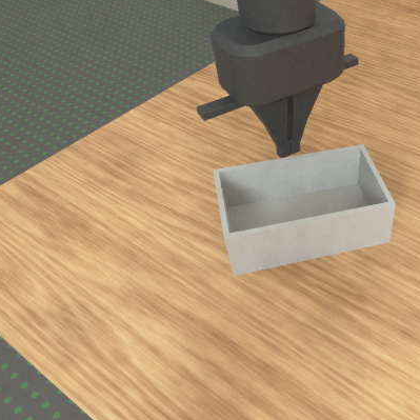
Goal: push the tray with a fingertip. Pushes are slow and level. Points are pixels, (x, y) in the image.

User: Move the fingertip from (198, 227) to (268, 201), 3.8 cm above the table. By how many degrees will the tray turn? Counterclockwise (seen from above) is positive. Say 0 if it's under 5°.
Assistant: 0
